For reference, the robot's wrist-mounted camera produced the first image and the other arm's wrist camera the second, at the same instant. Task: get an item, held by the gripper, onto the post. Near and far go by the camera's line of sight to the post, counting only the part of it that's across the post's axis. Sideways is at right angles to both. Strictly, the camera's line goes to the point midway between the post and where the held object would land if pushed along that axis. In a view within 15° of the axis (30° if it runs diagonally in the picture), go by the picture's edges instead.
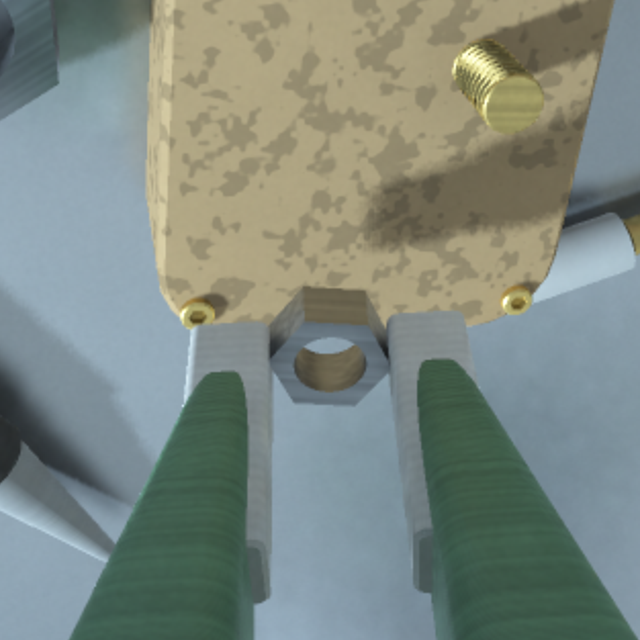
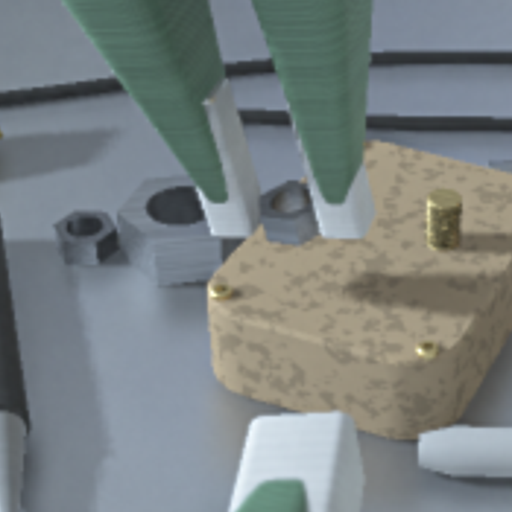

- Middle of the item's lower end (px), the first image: (328, 327)
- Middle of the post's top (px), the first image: (514, 105)
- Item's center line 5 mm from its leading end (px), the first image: (329, 355)
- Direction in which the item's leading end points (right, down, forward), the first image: [-0.05, -0.55, 0.84]
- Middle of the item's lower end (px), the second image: (298, 226)
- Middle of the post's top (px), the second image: (444, 197)
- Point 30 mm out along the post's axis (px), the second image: (448, 79)
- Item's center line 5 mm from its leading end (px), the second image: (293, 206)
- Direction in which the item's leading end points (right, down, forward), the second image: [0.09, 0.80, 0.60]
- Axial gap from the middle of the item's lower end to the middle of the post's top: 4 mm
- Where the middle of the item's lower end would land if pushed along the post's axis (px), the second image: (299, 242)
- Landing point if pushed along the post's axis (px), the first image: (321, 308)
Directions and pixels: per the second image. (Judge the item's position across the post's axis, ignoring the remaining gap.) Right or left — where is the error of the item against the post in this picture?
Left
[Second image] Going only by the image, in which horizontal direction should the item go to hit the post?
Rightward
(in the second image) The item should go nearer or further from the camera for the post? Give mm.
Further, 17 mm.
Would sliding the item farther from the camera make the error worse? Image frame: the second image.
No
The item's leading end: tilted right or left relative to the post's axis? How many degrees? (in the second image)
11° right
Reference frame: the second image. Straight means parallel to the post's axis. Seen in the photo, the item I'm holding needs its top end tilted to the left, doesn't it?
No
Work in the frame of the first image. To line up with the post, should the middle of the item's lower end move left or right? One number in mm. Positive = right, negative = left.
+33
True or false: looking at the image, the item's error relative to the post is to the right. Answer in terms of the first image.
False
